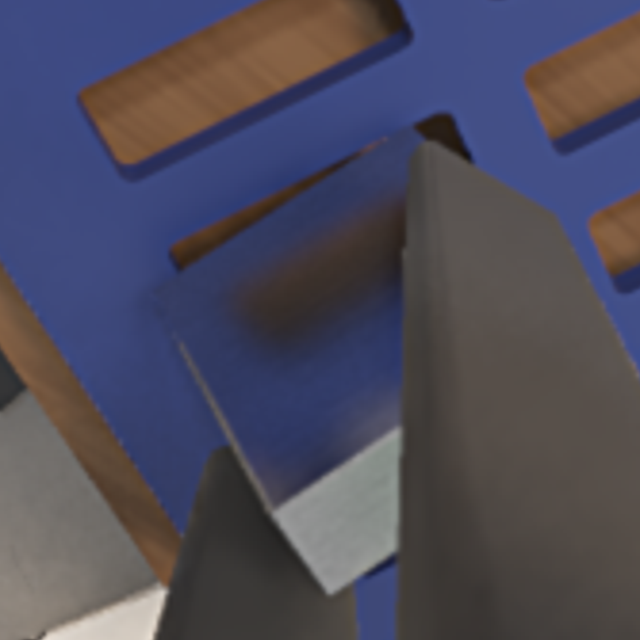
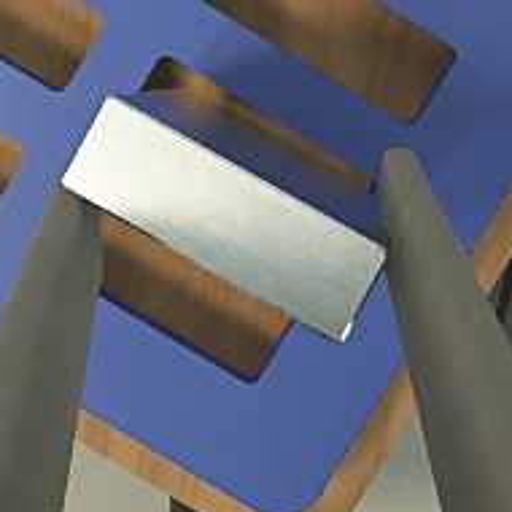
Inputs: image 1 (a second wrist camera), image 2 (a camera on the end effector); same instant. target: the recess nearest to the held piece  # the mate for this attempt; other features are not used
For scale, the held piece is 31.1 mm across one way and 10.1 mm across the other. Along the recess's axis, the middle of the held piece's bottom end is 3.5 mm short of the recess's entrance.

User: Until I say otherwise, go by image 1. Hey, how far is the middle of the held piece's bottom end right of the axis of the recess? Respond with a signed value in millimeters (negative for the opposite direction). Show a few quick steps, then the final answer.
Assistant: Leading end at (303, 242), recess at (329, 221)
Gap along the axis ≈ 3.5 mm
Pushed straight in, it lands at (297, 226)
Its miss has a component of 31.7 px left
Scale that way ≈ 9.67 px/mm
Offset = 31.7 / 9.67 = 3.3 mm
So: -3.3

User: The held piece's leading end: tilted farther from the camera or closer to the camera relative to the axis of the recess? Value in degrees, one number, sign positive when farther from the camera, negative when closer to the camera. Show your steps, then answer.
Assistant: If it were straight, the held piece would be seen about 30° from end-on
It's seen about 30° from end-on
Its back end leans 30 - 30 = 0°
So: 0

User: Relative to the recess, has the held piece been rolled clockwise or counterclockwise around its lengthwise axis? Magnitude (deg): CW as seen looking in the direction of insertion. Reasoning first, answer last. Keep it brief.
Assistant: Across its leading end, its midline runs from (173, 327) to (429, 159)
Matched to the recess, that would run from (169, 321) to (432, 165)
So it's rolled about 3° counterclockwise
So: 3° counterclockwise

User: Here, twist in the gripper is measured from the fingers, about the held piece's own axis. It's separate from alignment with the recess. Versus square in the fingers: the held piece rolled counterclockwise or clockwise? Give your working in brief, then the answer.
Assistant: Across its leading end, its midline runs from (173, 327) to (429, 159)
Square in the fingers, that would run from (229, 370) to (378, 111)
So it's rolled about 31° clockwise
So: Clockwise
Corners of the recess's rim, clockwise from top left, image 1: (163, 248), (448, 106), (489, 194), (213, 332)
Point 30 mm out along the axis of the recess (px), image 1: (394, 378)
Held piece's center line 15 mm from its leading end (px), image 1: (352, 306)
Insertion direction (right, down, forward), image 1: [-0.21, -0.40, 0.89]
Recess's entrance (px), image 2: (248, 156)
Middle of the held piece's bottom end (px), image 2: (265, 180)
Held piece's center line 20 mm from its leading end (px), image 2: (247, 196)
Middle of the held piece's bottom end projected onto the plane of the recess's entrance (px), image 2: (265, 176)

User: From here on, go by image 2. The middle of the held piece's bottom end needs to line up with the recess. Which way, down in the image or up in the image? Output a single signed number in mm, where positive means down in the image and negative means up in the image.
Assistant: -2.6

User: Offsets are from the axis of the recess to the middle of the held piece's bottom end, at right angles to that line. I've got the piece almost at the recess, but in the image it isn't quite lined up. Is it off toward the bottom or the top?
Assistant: bottom

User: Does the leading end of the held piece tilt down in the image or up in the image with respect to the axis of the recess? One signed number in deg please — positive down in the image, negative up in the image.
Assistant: 5
